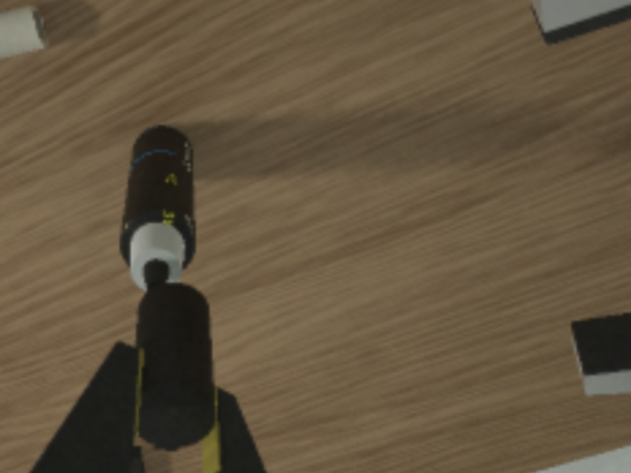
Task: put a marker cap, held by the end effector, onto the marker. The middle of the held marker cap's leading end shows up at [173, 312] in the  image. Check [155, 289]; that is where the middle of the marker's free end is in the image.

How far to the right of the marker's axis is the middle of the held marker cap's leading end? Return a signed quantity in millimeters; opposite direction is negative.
5.0

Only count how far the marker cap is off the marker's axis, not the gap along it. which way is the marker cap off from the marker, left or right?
right

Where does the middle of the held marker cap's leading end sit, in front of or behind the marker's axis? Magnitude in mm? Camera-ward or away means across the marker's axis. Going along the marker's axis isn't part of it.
Behind, 2.6 mm

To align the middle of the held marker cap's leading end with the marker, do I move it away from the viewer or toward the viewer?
Toward

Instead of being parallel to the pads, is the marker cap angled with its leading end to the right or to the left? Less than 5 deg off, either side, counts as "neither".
neither
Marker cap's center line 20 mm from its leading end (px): [173, 360]
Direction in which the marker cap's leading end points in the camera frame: [-0.01, -0.60, 0.80]
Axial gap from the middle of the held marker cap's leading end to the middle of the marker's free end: 6.7 mm
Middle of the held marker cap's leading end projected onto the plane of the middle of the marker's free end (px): [173, 298]
